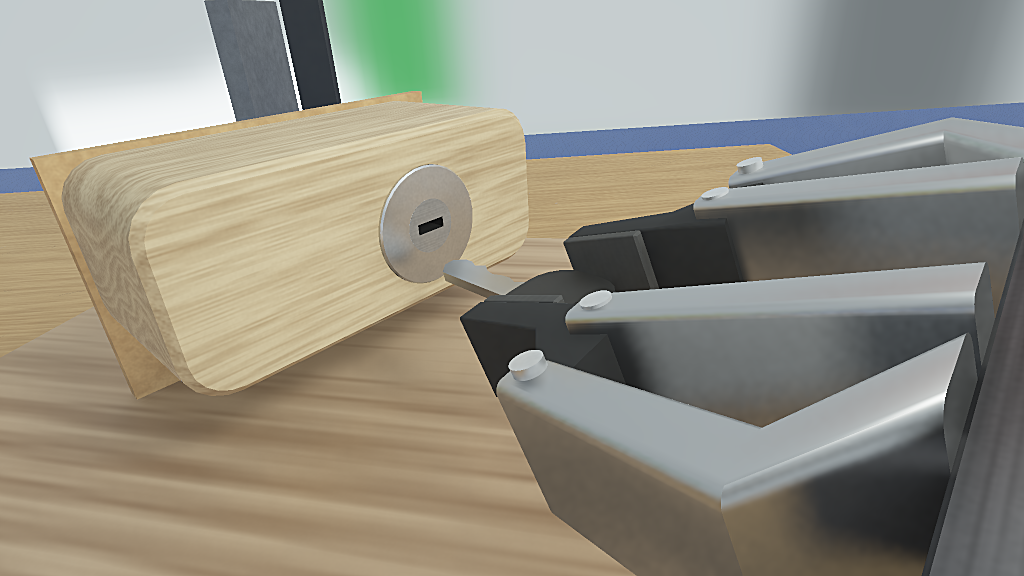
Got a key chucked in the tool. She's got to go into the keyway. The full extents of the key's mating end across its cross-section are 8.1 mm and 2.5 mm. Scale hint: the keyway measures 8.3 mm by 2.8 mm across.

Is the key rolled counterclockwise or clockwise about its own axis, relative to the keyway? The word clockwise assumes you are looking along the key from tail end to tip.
counterclockwise

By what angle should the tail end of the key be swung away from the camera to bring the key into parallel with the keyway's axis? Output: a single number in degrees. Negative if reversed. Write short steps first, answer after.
If it were straight, the key would be seen about 45° from end-on
It's seen about 36° from end-on
Its tail end leans 45 - 36 = 9° towards the camera, so its tip points away from the camera
Answer: 9

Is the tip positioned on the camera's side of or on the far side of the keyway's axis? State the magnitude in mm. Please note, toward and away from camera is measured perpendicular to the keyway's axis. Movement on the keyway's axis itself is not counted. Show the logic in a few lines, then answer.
Tip at (450, 266), keyway at (430, 225)
Gap along the axis ≈ 8.5 mm
Pushed straight in, it lands at (428, 259)
Its miss has a component of 7.0 px away from the camera
Scale that way ≈ 2.86 px/mm
Offset = 7.0 / 2.86 = 2.4 mm
Answer: far side, 2.4 mm

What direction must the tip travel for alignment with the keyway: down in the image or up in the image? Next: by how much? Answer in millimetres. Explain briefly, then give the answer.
Tip at (450, 266), keyway at (430, 225)
Gap along the axis ≈ 8.5 mm
Pushed straight in, it lands at (428, 259)
Its miss has a component of 32.9 px down in the image
Scale that way ≈ 3.85 px/mm
Offset = 32.9 / 3.85 = 8.5 mm
Answer: up, 8.5 mm
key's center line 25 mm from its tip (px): (513, 290)
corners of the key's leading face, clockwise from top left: (445, 264), (452, 260), (455, 269), (447, 273)
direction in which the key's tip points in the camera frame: [-0.63, -0.24, 0.74]
